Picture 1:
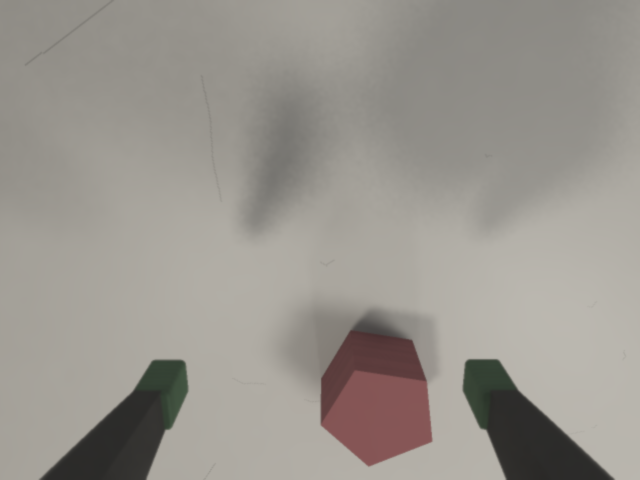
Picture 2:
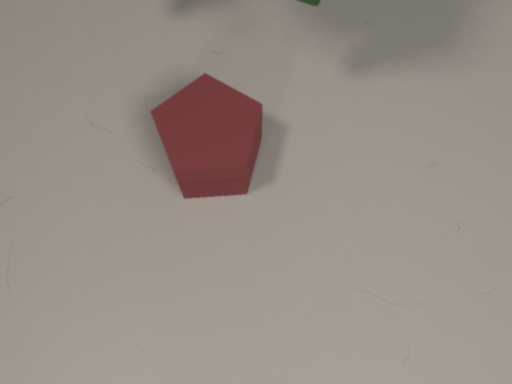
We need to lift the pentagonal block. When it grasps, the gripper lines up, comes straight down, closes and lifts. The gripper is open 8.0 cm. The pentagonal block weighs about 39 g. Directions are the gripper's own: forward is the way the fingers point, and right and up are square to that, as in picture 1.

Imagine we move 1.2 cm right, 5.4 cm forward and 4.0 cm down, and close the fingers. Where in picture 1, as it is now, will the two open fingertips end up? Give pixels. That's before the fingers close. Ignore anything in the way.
[259, 386] and [449, 385]

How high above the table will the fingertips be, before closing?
1.6 cm

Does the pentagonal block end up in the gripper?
Yes
